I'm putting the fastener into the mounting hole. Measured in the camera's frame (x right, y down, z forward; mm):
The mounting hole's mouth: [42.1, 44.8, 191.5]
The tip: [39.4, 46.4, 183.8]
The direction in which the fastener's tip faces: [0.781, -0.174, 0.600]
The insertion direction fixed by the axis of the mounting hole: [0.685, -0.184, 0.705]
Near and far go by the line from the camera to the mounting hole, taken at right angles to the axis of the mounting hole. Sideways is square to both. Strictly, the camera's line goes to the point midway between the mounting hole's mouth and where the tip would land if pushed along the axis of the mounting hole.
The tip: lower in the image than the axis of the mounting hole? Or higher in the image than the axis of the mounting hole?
lower
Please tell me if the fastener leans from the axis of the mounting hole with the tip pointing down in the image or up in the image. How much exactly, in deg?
5.2° down
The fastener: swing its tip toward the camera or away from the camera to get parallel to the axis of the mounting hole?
away
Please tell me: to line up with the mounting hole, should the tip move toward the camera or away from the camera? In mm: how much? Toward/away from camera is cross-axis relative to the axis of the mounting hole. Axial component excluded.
3 mm away
